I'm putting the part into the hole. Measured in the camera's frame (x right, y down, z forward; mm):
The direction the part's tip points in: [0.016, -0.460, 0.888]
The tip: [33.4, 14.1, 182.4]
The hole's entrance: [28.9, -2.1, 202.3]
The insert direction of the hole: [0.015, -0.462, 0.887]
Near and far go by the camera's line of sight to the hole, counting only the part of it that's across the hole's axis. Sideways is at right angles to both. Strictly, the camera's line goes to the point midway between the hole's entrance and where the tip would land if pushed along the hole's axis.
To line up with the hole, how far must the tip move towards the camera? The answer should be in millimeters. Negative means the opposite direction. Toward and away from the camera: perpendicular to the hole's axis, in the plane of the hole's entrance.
6.4

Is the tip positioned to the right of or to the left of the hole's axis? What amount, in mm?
Right, 3.2 mm

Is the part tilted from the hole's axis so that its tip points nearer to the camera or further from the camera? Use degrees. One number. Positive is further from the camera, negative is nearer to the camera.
0
